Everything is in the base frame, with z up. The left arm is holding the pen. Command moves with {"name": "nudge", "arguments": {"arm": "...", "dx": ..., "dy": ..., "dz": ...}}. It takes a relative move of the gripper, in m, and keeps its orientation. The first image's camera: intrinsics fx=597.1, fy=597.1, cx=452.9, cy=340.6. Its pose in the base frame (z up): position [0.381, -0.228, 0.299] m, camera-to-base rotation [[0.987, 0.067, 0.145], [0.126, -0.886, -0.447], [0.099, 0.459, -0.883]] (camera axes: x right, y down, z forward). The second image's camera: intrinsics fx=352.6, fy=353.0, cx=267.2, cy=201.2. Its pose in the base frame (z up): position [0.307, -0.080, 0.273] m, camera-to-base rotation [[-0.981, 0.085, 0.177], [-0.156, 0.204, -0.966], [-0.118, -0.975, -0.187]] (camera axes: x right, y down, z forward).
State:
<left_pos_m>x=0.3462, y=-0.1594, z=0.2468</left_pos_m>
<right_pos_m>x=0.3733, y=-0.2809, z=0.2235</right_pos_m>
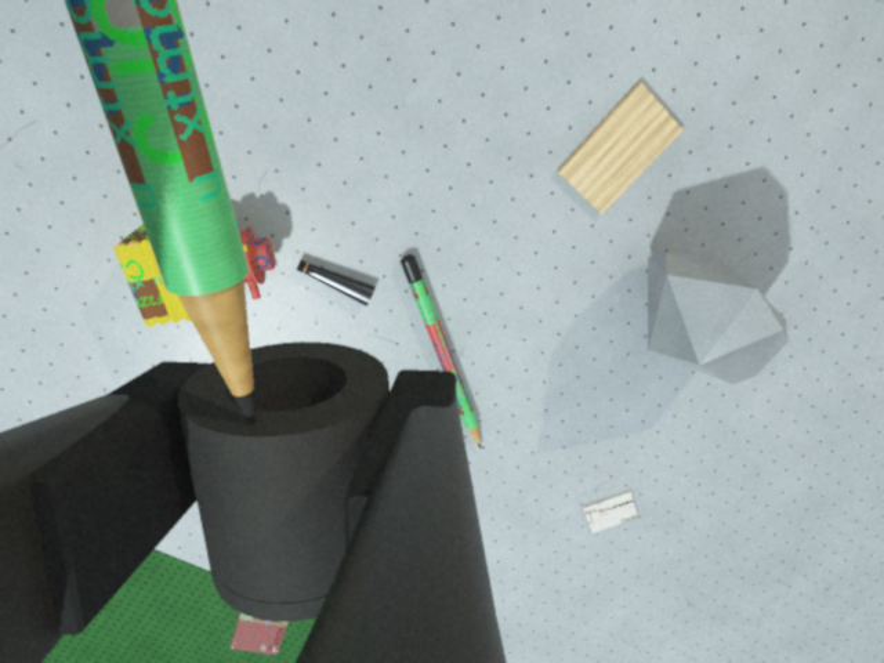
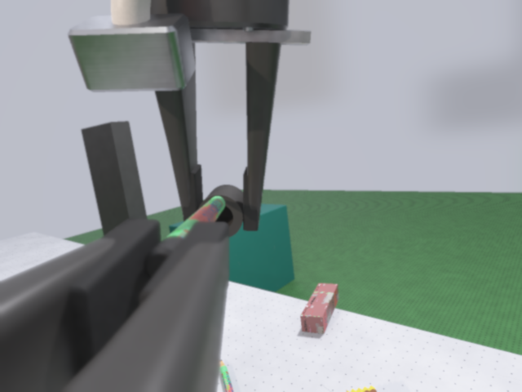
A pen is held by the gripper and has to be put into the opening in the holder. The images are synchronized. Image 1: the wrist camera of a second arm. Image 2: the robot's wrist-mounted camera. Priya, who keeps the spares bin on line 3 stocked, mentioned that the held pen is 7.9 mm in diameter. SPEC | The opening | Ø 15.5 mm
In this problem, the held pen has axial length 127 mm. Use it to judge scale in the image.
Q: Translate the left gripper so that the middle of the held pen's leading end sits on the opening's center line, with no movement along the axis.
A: {"name": "nudge", "arguments": {"arm": "left", "dx": 0.0024, "dy": -0.0004, "dz": -0.0103}}
